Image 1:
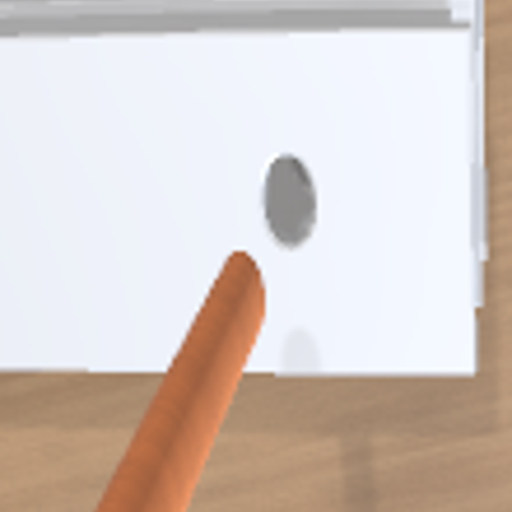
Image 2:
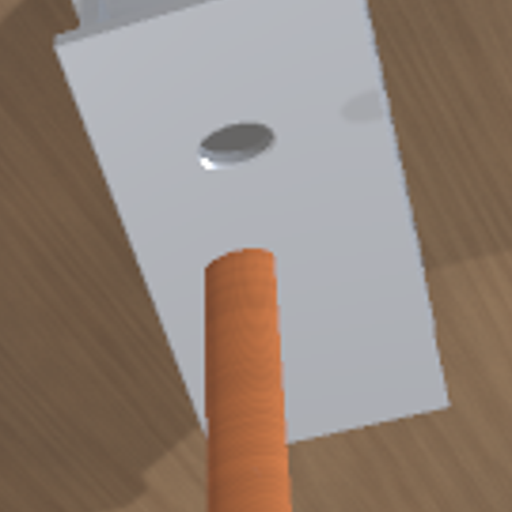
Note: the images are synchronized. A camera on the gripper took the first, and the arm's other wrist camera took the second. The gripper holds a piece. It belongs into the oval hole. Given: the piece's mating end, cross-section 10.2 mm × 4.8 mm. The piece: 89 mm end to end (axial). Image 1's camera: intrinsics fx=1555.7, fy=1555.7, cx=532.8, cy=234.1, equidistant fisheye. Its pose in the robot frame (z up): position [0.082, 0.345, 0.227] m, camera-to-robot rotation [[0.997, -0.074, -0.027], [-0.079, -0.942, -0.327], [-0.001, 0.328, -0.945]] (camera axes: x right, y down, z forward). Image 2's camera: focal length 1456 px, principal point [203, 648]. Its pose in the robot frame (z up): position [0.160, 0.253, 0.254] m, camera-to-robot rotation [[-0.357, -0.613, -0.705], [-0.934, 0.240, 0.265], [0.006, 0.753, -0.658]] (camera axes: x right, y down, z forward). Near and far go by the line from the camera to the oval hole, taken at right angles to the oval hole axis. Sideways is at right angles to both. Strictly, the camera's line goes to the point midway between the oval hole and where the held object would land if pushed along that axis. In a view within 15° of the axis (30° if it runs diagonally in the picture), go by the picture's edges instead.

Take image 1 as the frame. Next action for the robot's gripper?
It's lined up and straight, so guide it straight in.
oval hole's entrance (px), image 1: [287, 201]
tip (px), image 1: [242, 296]
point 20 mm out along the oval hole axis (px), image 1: [260, 257]
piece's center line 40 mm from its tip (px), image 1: [157, 478]
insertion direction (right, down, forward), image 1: [0.00, -0.33, 0.94]
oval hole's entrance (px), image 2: [235, 146]
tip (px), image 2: [239, 265]
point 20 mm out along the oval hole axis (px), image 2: [238, 217]
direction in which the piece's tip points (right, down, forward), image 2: [-0.01, -0.75, 0.66]
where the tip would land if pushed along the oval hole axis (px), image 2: [234, 145]
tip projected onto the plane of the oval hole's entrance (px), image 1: [288, 200]

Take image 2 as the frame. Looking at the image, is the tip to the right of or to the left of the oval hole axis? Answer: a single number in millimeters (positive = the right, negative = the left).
-0.2
